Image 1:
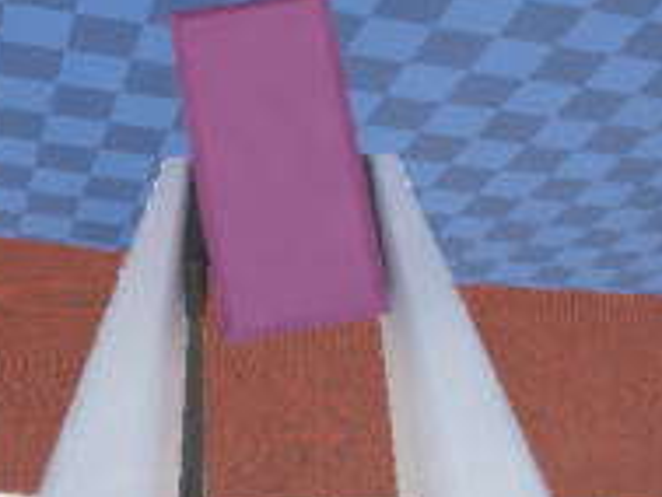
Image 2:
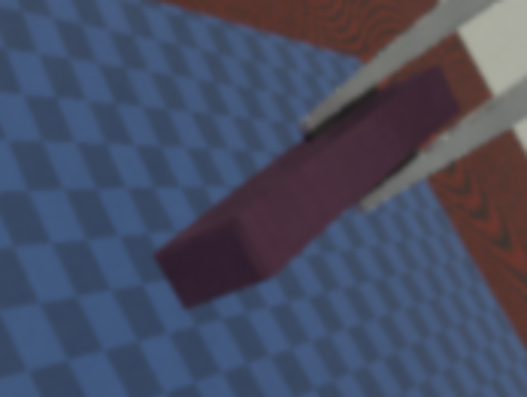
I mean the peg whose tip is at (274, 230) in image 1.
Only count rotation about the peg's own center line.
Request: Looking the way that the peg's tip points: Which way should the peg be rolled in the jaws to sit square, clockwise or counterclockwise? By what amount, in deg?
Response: Clockwise, 9°

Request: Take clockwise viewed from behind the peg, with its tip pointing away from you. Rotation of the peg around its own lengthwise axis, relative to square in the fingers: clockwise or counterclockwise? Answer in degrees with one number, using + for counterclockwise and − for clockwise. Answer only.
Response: 9

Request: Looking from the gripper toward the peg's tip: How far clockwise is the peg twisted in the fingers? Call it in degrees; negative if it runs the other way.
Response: -9

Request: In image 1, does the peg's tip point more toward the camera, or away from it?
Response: Away

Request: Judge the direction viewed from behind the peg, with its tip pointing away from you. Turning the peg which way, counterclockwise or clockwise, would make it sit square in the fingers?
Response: Clockwise
